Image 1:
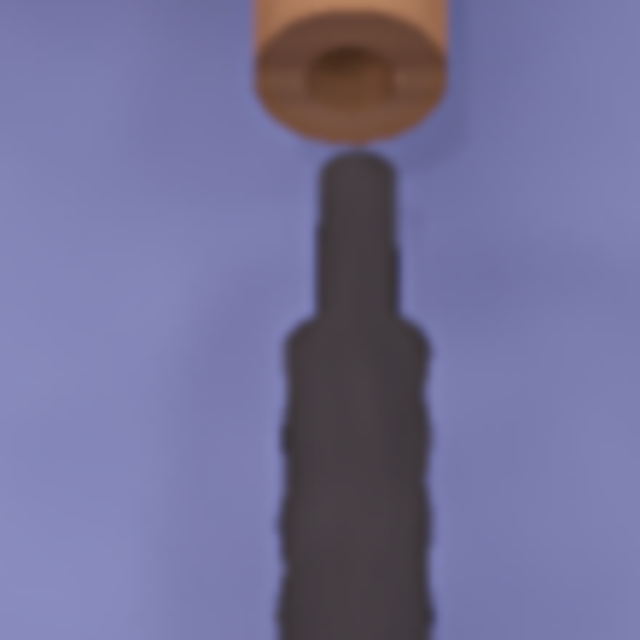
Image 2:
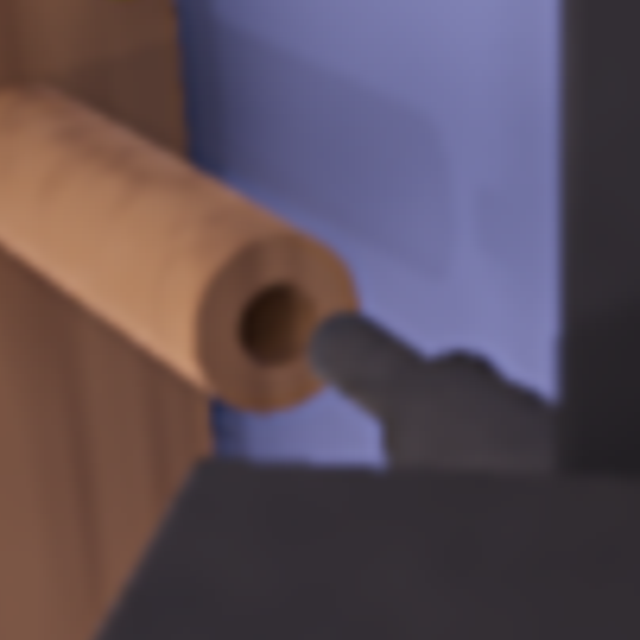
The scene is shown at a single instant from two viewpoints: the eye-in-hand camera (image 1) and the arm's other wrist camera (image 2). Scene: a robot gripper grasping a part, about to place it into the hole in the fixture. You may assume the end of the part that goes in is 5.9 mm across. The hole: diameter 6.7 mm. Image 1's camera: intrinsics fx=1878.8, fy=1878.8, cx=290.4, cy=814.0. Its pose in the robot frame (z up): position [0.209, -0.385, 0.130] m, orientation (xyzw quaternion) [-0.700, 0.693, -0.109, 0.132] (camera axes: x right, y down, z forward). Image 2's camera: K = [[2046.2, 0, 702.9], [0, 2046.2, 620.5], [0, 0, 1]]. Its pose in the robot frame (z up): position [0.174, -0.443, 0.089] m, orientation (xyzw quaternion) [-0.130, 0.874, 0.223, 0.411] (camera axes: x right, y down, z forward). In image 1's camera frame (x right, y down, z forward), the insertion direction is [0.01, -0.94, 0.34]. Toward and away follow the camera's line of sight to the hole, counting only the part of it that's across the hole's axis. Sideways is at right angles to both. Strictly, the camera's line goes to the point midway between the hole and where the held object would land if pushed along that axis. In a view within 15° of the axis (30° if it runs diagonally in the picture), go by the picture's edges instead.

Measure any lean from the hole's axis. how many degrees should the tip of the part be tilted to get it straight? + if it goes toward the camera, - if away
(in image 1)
+3°

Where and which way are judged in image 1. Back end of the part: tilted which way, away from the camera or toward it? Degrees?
Toward the camera, 3°

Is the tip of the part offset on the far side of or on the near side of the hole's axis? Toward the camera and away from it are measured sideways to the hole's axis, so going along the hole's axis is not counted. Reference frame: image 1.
far side

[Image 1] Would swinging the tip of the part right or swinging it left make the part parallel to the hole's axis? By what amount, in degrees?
0°
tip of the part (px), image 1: (358, 176)
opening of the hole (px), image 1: (350, 80)
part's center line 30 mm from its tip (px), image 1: (355, 546)
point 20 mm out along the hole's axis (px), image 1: (349, 318)
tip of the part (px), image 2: (342, 346)
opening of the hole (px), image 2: (278, 325)
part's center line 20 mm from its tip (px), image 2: (485, 448)
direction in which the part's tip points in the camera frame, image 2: [-0.59, -0.43, 0.69]
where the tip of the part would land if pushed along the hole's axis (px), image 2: (291, 314)
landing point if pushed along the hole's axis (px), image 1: (358, 91)

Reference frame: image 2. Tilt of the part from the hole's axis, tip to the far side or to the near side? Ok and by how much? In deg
far side, 2°

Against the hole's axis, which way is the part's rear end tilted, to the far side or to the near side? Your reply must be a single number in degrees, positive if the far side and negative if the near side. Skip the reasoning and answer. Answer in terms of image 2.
-2
